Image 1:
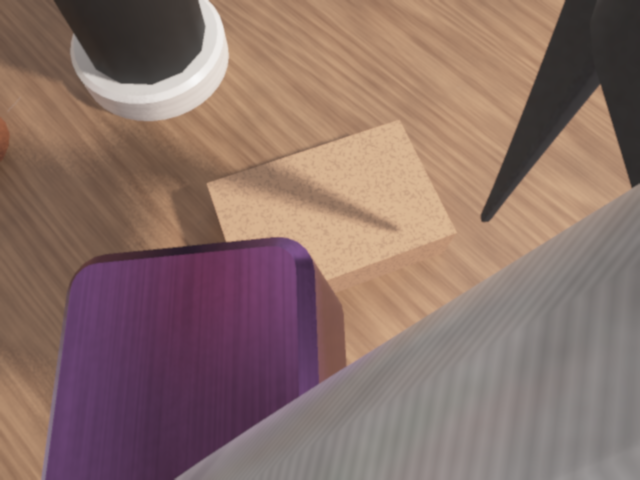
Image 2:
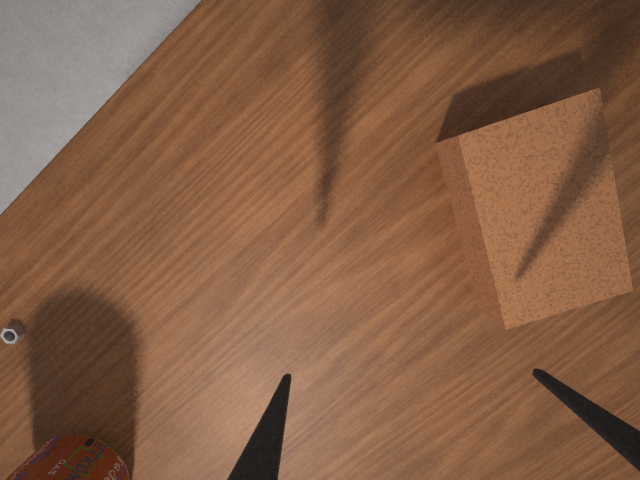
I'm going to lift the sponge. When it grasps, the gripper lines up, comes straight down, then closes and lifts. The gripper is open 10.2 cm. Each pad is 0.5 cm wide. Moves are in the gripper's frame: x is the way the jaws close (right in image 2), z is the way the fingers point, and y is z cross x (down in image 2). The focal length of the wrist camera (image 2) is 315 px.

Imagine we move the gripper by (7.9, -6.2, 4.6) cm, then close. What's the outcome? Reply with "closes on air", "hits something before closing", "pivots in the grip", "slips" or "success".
success

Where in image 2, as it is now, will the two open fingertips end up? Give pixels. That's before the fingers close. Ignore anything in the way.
(444, 215) and (635, 211)

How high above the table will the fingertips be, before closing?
2.0 cm

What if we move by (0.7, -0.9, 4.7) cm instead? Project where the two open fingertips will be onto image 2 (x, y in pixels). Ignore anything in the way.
(310, 311) and (490, 307)

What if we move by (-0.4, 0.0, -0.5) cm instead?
(279, 385) and (530, 380)

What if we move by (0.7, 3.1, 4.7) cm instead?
(312, 376) and (485, 373)

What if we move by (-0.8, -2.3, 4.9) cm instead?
(283, 288) and (464, 284)

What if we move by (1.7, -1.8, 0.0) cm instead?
(330, 336) and (577, 331)

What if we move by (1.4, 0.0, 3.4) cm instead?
(323, 337) and (516, 333)
